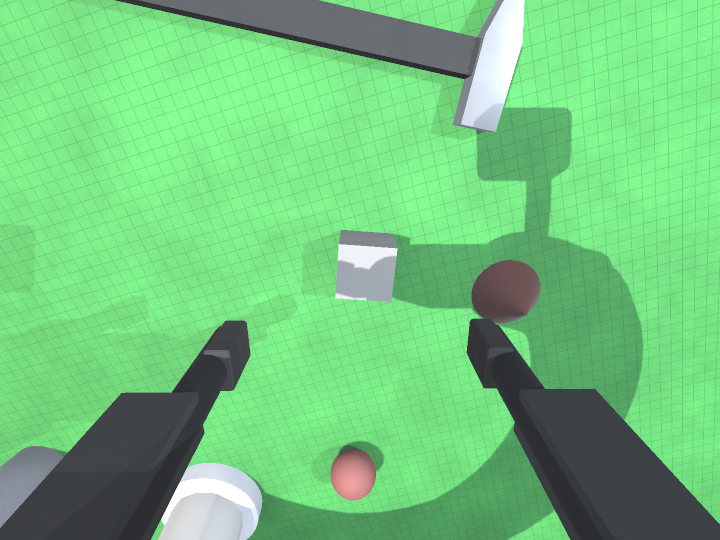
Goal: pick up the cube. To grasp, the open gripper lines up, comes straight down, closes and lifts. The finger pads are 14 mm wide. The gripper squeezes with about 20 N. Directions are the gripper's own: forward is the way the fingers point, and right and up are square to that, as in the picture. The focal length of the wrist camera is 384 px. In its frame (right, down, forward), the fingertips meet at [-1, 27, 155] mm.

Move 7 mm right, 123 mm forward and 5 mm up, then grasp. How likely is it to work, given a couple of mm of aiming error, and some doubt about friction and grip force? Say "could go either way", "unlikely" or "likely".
likely

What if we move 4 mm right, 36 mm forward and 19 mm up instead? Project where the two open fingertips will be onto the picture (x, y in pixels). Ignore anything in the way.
[272, 265] and [458, 263]

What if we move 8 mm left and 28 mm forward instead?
[247, 308] and [434, 306]
